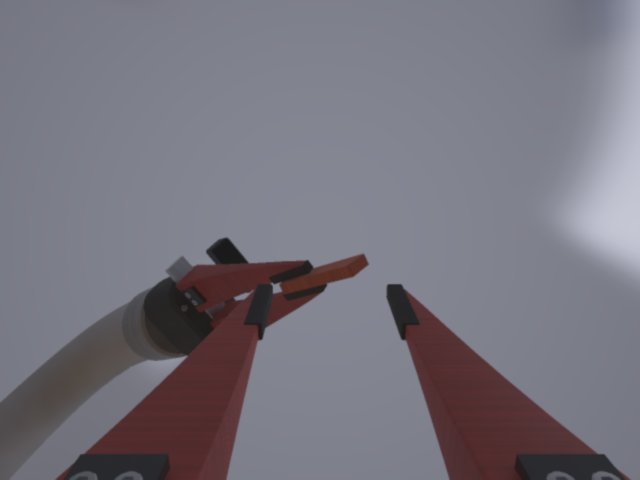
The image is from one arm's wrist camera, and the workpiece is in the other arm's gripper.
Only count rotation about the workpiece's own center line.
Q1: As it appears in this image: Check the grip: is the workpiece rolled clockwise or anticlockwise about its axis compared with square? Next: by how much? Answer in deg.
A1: clockwise, 15°
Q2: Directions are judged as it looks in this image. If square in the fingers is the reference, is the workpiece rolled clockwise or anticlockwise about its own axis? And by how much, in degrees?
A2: clockwise, 15°
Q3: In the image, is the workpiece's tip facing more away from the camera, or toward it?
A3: toward
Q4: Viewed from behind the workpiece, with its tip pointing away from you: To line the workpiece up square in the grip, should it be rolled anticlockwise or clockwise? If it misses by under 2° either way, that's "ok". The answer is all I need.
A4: clockwise
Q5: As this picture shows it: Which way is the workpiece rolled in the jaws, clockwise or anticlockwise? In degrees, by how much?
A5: clockwise, 15°
